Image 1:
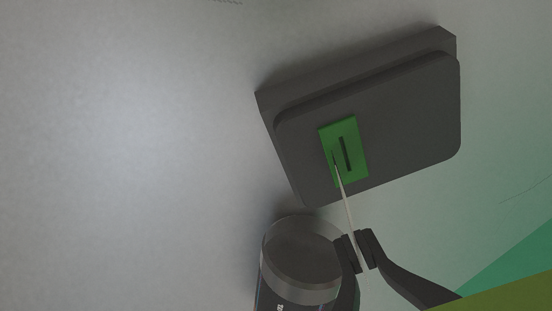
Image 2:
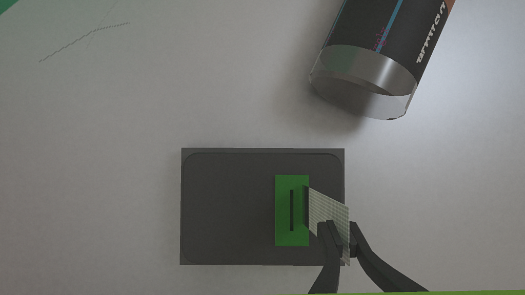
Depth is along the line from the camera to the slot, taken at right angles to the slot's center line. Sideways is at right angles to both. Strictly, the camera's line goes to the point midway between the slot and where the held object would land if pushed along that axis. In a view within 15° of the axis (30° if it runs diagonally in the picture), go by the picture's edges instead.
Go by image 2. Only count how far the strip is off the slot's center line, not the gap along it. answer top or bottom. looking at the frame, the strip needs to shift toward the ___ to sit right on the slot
bottom

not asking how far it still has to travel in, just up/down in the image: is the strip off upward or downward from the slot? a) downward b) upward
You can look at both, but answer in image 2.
b

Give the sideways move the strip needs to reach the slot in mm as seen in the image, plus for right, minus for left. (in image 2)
-4.9 mm

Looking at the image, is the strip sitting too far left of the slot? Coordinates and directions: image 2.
No

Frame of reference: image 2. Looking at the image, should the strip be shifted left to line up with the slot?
Yes

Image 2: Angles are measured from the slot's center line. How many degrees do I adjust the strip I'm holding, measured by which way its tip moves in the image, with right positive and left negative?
8.9°

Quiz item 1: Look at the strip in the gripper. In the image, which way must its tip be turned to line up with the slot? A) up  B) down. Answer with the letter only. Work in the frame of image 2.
B

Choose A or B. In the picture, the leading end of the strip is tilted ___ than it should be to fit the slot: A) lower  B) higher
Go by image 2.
B
